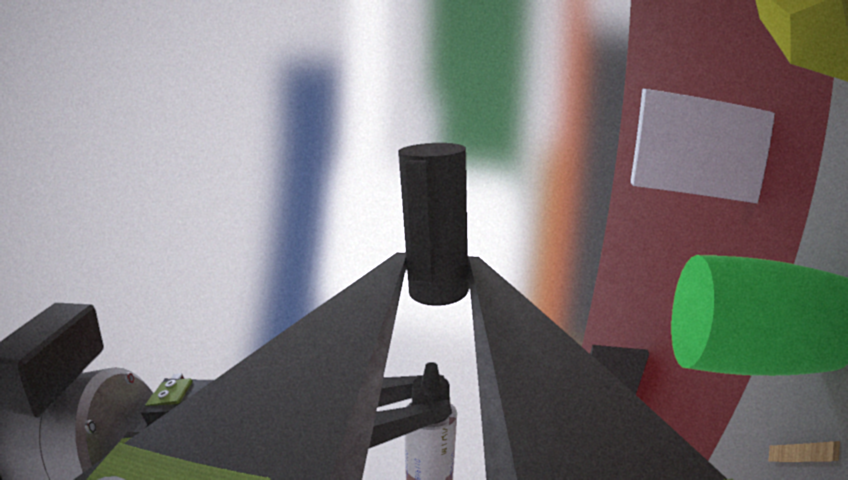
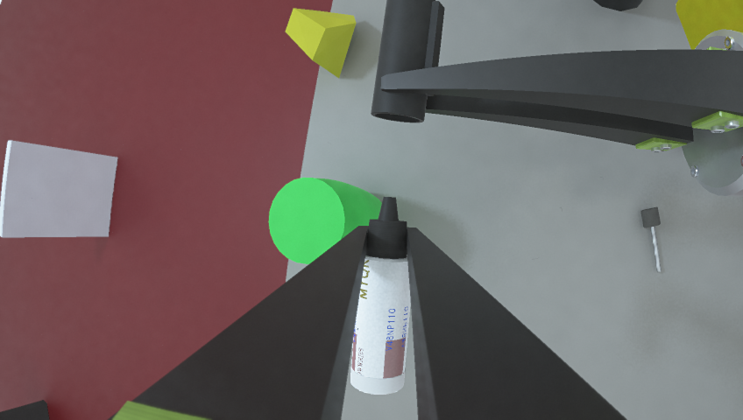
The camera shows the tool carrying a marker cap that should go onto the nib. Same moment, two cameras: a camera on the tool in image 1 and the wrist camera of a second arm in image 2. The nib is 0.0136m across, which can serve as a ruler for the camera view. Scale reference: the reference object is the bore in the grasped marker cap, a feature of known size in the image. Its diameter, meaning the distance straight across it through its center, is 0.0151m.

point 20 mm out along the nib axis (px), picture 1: [432, 309]
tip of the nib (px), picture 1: [431, 365]
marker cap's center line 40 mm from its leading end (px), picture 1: [432, 157]
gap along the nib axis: 26.3 mm
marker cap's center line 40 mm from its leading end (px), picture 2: [411, 7]
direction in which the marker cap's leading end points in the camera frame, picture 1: [0.05, 0.92, 0.38]
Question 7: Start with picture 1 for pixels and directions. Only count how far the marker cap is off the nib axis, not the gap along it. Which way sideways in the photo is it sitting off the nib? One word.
right
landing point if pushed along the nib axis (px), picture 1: [436, 366]
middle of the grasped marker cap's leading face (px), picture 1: [438, 291]
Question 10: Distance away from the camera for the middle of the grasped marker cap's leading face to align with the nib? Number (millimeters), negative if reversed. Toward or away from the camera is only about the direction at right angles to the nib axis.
+0.8
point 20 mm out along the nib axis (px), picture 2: [393, 135]
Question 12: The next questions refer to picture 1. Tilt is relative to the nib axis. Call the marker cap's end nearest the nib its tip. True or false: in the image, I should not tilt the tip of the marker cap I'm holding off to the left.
False
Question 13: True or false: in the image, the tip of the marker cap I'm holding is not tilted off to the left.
True
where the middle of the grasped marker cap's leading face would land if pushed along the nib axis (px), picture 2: [392, 197]
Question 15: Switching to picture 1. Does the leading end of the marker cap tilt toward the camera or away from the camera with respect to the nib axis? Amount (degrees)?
away, 5°
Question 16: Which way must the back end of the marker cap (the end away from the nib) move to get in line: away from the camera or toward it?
Away from the camera
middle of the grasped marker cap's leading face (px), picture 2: [397, 118]
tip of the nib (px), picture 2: [389, 197]
